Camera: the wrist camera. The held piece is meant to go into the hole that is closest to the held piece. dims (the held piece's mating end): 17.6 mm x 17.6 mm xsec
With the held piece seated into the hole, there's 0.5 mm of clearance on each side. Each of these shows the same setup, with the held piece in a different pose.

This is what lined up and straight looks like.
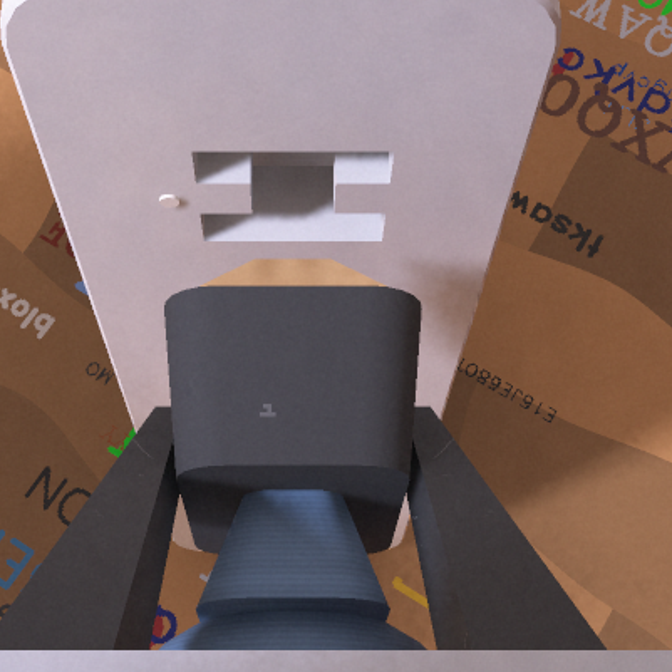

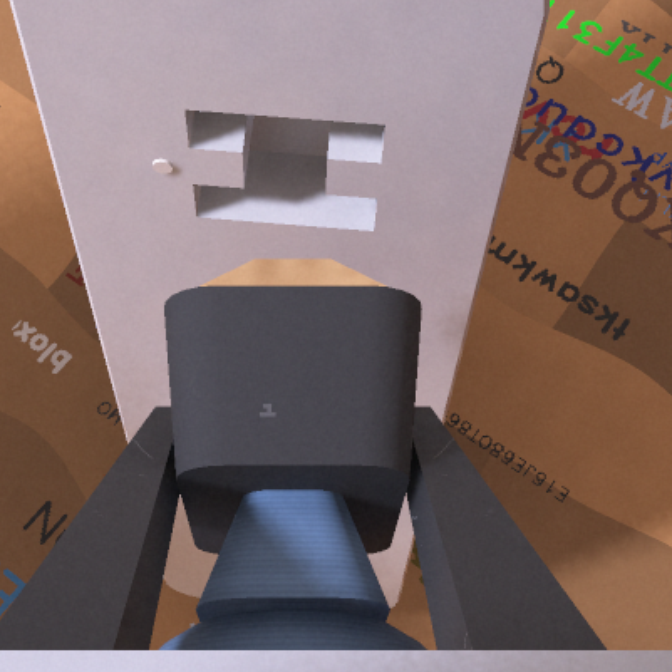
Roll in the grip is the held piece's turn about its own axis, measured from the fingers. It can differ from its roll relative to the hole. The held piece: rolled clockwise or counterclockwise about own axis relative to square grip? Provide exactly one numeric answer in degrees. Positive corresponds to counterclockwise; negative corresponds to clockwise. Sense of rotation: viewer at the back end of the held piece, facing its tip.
0
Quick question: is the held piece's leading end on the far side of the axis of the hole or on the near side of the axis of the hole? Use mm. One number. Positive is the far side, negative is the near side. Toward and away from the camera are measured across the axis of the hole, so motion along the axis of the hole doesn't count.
1.5
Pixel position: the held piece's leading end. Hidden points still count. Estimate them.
[292, 275]
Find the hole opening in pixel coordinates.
[284, 174]
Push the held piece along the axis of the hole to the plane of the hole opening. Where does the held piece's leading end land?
[302, 184]

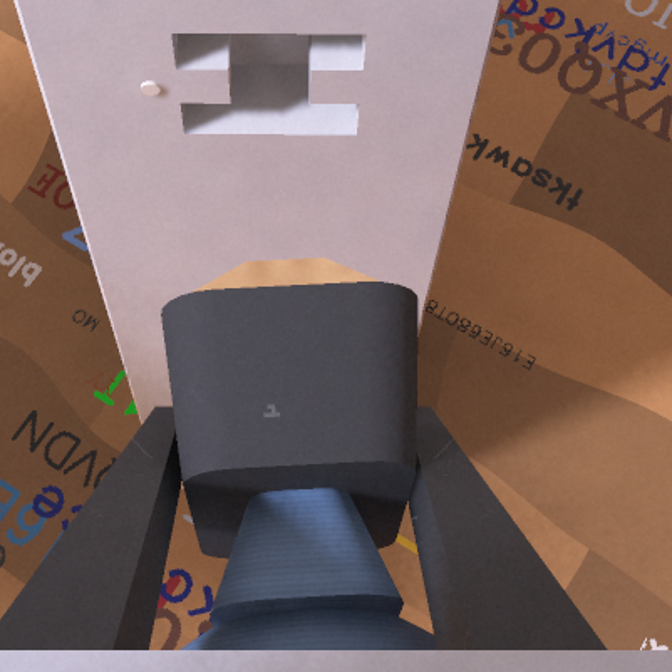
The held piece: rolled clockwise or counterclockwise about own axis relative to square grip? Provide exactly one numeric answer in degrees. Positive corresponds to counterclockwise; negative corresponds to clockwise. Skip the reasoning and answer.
0
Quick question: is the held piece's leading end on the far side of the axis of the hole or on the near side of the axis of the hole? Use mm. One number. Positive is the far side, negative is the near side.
1.1
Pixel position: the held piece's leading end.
[285, 275]
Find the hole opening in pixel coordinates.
[269, 87]
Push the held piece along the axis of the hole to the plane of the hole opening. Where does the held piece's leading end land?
[285, 93]

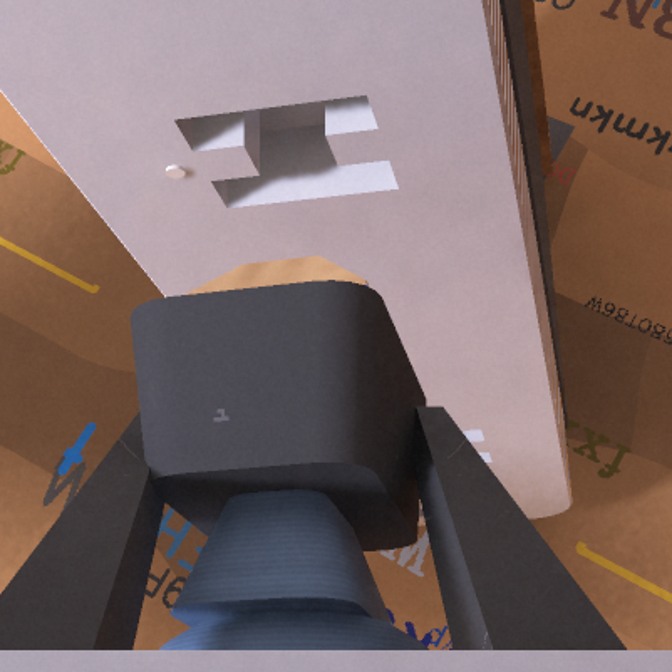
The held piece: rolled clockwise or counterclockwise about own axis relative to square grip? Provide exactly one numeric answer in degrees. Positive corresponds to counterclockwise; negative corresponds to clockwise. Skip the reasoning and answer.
13
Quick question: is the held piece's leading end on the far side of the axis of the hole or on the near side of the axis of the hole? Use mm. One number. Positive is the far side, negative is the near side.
0.0
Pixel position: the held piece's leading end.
[289, 275]
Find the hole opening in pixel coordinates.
[291, 156]
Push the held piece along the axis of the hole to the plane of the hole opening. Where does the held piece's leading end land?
[289, 156]

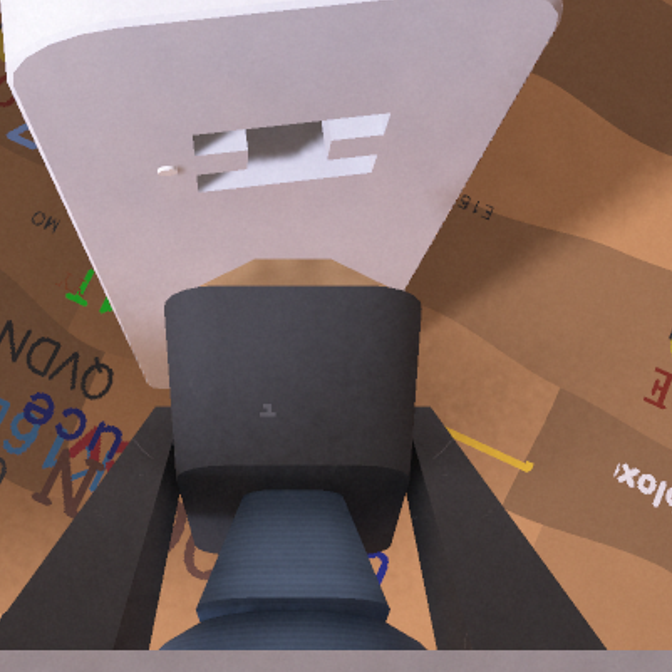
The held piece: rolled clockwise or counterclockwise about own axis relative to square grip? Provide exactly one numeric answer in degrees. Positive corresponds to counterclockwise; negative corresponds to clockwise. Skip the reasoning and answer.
0
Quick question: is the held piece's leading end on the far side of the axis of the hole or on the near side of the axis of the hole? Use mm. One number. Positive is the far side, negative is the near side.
-2.8
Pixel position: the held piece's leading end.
[292, 275]
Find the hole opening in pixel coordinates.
[288, 155]
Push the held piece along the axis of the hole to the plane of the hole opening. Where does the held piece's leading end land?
[275, 148]

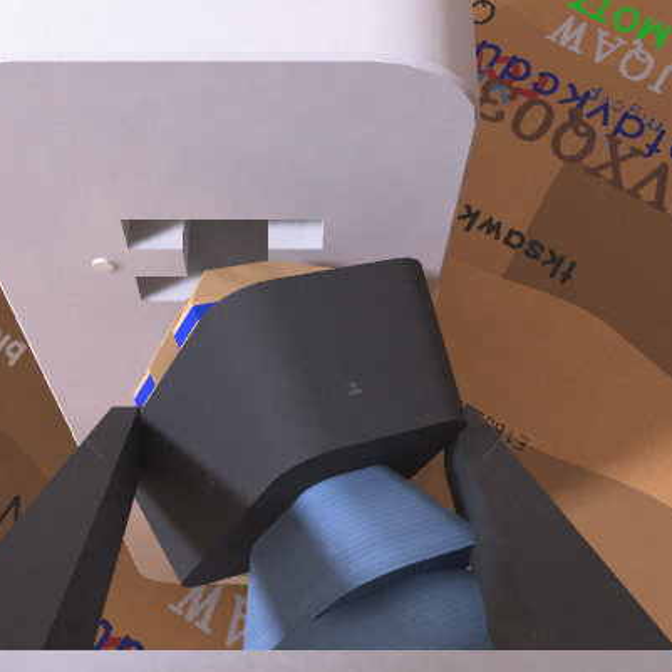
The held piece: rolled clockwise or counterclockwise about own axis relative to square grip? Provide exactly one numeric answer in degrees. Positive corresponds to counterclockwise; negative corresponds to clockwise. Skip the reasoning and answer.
-24
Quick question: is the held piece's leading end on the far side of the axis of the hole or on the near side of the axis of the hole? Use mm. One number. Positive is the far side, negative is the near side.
-2.5
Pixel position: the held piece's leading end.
[225, 285]
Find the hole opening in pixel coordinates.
[226, 262]
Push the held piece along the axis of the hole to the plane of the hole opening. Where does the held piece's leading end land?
[226, 251]

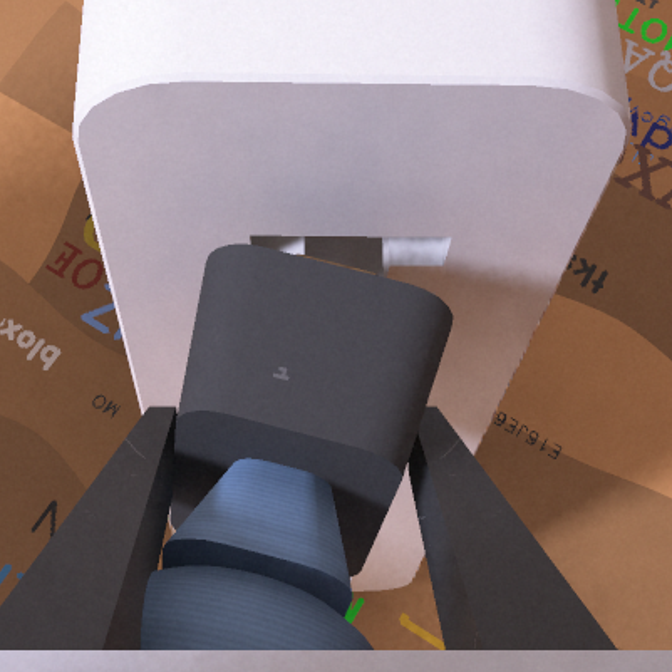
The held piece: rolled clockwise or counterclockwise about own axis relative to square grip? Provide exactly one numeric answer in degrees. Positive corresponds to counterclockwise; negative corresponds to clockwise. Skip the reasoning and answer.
-6
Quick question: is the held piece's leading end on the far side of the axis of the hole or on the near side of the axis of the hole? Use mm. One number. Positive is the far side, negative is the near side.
-2.1
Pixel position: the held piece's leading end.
[332, 282]
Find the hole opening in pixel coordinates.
[345, 278]
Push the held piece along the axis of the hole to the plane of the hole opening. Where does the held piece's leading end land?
[331, 269]

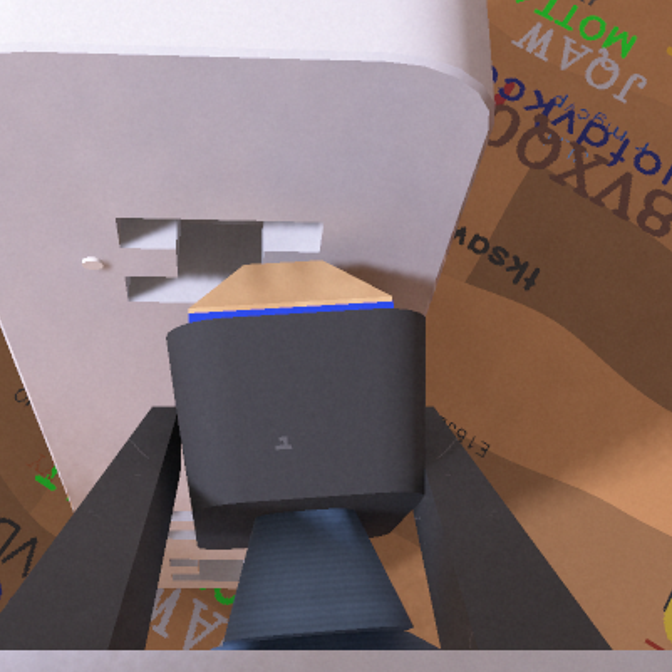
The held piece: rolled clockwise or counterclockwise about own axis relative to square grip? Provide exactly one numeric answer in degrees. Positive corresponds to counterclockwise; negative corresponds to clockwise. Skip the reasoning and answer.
-3
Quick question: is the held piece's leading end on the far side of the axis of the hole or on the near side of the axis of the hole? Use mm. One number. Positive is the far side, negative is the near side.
-1.7
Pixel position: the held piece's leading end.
[281, 274]
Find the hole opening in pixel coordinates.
[220, 264]
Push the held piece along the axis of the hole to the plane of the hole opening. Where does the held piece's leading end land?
[281, 257]
